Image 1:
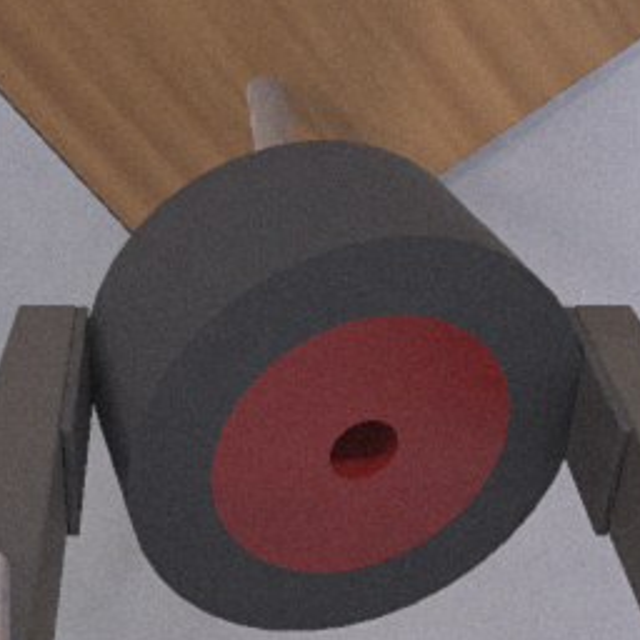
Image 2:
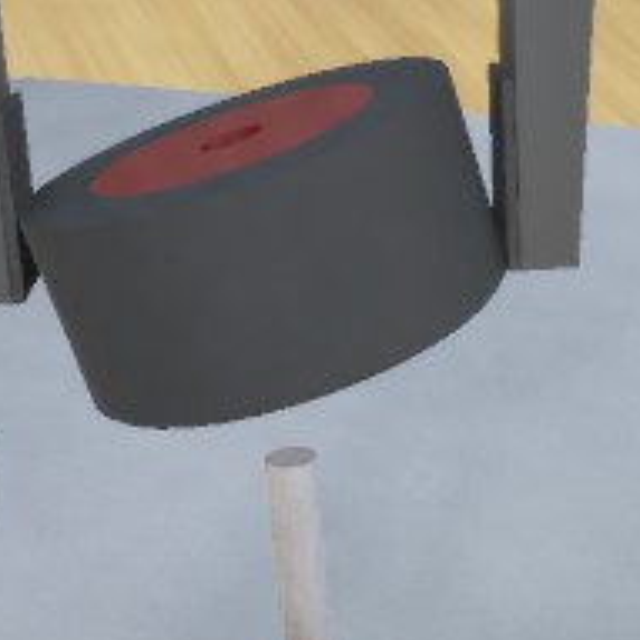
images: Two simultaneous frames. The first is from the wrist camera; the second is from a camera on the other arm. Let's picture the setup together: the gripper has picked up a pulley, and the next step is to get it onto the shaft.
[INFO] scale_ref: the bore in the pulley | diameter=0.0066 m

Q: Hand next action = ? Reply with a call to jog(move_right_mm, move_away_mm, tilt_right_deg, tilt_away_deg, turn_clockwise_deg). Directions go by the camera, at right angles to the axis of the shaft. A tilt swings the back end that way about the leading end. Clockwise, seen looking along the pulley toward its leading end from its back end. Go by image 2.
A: jog(-2.1, -1.6, 14, -1, 0)

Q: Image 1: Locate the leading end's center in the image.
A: (288, 328)

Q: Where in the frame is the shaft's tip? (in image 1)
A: (297, 254)

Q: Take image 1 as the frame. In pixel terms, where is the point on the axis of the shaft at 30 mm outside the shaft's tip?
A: (329, 412)

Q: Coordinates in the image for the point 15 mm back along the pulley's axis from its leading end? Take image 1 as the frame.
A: (341, 413)

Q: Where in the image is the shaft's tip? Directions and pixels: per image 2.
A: (290, 457)

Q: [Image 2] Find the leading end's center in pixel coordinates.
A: (300, 330)

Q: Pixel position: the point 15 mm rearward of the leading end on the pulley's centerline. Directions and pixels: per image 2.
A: (250, 191)

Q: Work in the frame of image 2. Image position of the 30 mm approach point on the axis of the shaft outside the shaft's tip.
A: (264, 170)

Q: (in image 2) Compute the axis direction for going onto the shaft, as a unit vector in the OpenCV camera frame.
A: [0.07, 0.92, 0.37]

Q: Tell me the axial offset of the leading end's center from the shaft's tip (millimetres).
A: 13

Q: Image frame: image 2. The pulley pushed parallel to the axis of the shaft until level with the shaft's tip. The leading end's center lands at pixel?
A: (310, 449)

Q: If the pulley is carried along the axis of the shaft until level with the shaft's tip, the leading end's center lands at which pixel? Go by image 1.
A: (278, 267)

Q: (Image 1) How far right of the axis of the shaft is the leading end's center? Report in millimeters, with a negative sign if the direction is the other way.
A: -2
